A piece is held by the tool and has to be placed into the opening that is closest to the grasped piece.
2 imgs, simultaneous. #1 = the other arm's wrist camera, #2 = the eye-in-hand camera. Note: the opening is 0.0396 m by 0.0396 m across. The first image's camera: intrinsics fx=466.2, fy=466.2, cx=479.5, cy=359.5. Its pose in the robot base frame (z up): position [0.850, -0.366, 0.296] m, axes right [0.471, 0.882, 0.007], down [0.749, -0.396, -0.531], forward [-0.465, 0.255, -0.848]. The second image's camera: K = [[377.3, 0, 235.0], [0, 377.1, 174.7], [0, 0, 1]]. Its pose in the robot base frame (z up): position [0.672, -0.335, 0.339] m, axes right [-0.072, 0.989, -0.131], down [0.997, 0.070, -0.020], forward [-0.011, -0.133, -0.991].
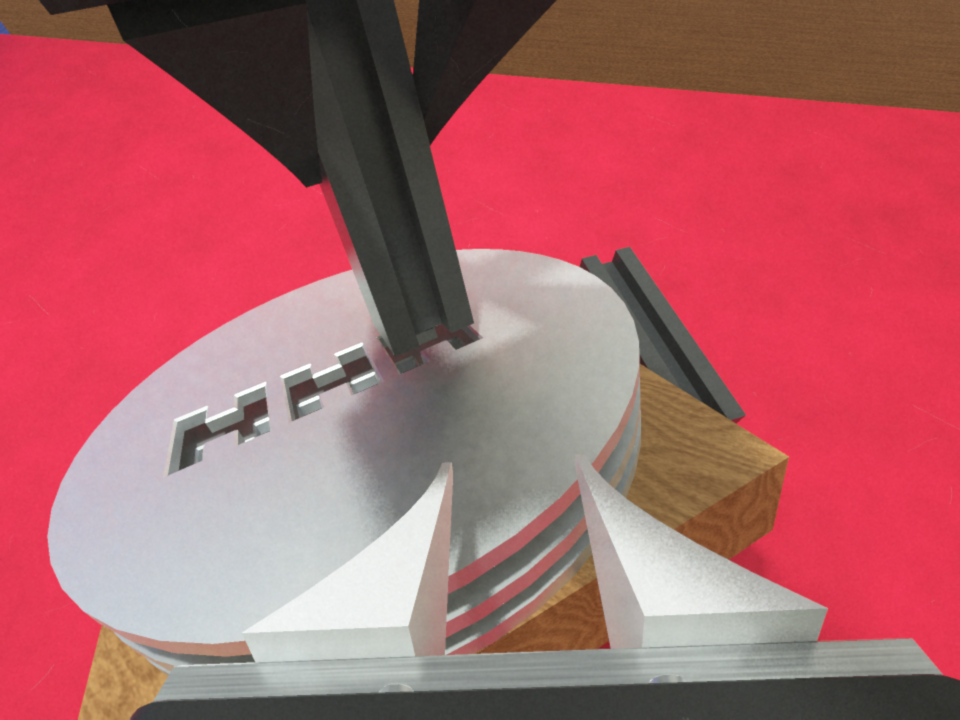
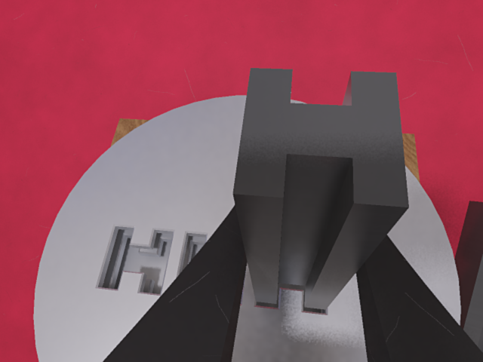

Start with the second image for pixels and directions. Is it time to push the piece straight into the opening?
Yes. It's lined up and straight, so push it straight in.
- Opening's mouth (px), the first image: (427, 337)
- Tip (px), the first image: (421, 323)
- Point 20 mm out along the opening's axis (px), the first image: (415, 300)
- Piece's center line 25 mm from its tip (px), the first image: (405, 275)
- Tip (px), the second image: (292, 270)
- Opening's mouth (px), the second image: (292, 274)
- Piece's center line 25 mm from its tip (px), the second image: (294, 258)
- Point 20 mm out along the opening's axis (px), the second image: (294, 265)
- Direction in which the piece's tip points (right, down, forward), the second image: [0.08, 0.47, 0.88]
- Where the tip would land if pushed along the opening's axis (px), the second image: (291, 274)
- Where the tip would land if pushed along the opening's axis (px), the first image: (426, 337)
